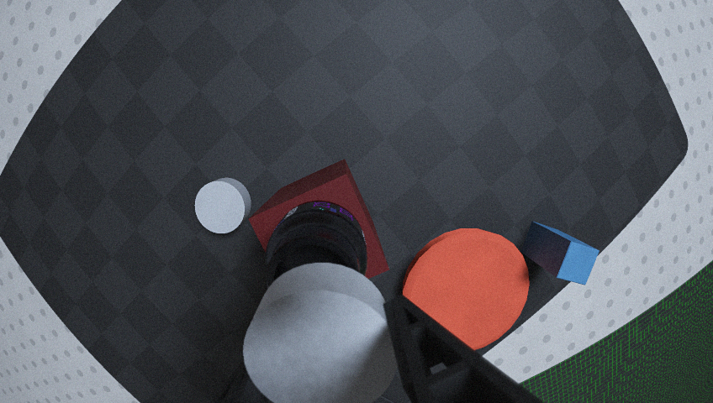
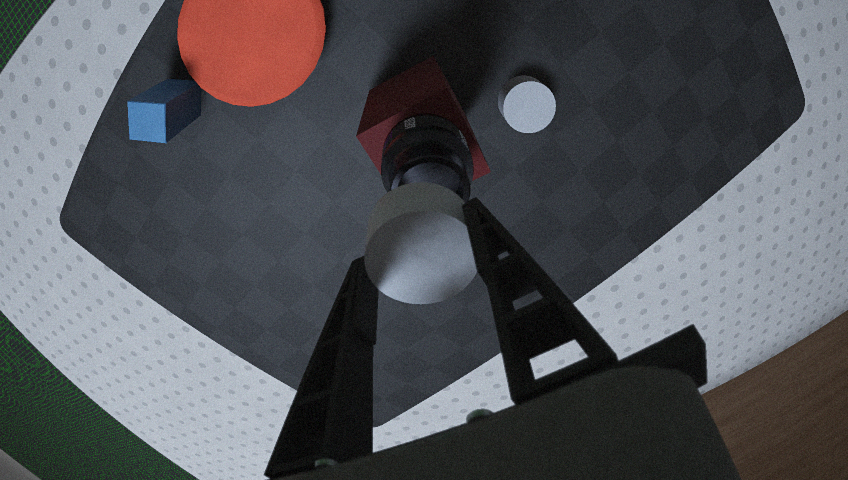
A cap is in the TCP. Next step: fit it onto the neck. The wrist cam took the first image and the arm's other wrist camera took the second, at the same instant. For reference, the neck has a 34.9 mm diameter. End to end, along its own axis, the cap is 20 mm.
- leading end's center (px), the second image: (420, 228)
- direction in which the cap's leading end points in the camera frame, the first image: [-0.02, -0.19, 0.98]
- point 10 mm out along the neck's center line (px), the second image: (431, 204)
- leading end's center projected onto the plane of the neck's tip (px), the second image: (417, 192)
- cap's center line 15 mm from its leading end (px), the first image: (320, 350)
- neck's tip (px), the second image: (430, 193)
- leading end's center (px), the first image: (323, 323)

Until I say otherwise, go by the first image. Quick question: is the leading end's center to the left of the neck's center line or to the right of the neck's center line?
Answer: right

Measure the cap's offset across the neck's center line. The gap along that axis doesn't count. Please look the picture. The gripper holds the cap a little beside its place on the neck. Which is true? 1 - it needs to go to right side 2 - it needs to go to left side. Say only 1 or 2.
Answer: 2
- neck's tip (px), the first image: (312, 281)
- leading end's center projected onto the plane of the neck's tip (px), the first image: (327, 284)
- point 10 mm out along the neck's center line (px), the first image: (310, 293)
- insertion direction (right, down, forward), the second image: [-0.03, -0.56, 0.83]
